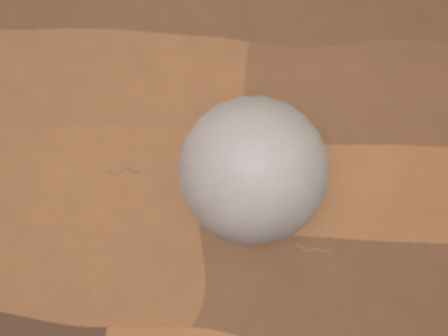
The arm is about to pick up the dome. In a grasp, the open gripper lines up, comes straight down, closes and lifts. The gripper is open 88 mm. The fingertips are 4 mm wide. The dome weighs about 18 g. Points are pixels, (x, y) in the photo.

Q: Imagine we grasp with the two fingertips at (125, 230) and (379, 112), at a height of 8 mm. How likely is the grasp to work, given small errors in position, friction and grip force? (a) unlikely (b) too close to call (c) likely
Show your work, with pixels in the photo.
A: Way in: clear.
The fingers overlap it by 17 mm from their tips.
Width at the pads: 45 mm
Once gripped, the pads press on it about 20° from head-on.
Weight: about 18 g
Center of mass: (255, 169), 1 mm horizontally from the middle of where it's gripped
The pads can hold that.
Answer: c
